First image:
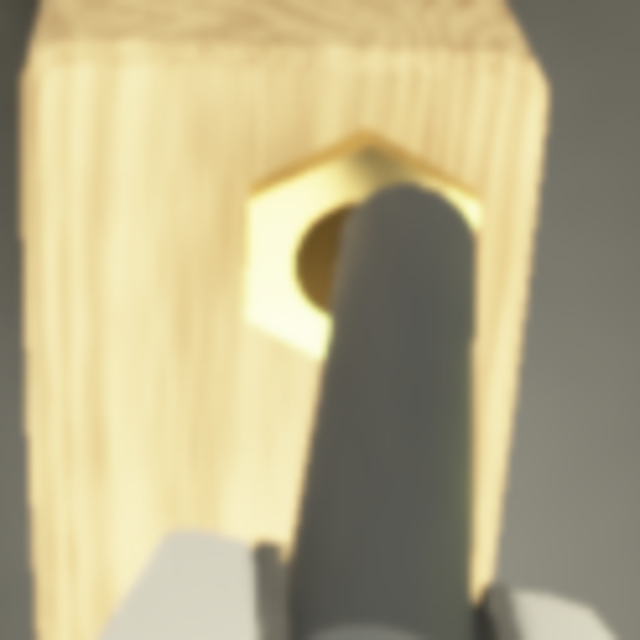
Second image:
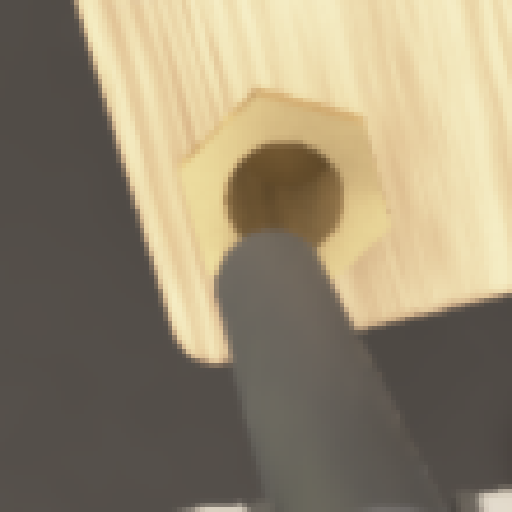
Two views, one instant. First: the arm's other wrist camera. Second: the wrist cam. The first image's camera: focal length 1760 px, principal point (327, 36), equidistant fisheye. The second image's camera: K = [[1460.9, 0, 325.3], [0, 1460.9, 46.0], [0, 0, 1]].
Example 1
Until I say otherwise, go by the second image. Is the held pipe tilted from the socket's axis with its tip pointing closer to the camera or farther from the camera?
farther
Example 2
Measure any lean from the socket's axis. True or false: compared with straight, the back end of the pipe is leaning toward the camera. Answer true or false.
true
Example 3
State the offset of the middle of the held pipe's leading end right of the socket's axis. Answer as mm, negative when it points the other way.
-1.1
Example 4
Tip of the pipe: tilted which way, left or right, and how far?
8° to the left
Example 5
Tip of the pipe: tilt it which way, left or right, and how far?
8° to the right
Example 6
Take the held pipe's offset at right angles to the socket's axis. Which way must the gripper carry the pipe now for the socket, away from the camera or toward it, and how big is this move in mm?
Toward the camera, 6.5 mm.
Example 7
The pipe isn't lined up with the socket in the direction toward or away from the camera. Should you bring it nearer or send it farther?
Nearer
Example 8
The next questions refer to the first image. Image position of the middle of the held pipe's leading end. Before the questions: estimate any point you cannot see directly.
(409, 244)
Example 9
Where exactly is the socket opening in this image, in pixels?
(361, 263)
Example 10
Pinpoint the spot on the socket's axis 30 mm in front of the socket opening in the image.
(396, 453)
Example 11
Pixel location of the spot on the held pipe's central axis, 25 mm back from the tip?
(395, 402)
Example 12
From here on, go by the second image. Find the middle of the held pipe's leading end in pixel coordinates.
(270, 284)
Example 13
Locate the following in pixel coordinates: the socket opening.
(284, 199)
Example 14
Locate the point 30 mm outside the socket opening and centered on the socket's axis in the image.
(281, 309)
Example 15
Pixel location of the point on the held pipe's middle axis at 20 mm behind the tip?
(298, 361)
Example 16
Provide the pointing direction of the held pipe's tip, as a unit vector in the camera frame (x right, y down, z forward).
[-0.16, -0.17, 0.97]
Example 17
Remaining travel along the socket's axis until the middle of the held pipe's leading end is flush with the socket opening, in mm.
7.8 mm
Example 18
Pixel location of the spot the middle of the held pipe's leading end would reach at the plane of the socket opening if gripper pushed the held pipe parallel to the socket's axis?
(271, 257)
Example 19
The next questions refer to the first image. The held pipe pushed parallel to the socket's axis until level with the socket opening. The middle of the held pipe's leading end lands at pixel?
(399, 204)
